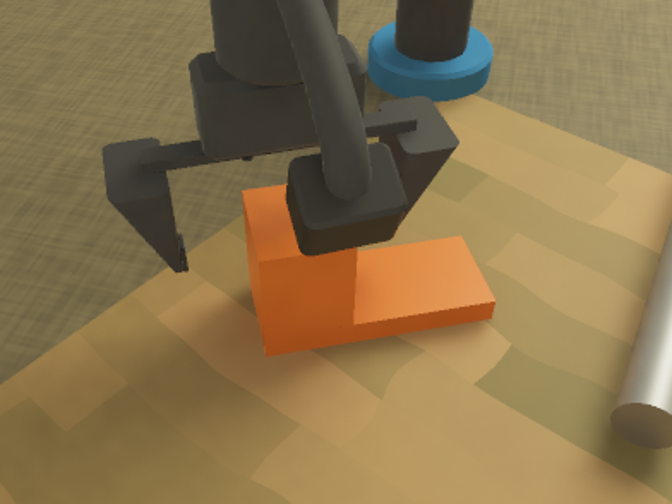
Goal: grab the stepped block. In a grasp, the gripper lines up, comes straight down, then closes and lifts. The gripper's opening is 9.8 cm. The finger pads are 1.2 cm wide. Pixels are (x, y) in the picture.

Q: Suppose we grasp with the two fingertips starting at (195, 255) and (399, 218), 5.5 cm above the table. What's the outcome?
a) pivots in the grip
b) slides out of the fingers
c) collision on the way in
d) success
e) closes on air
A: d
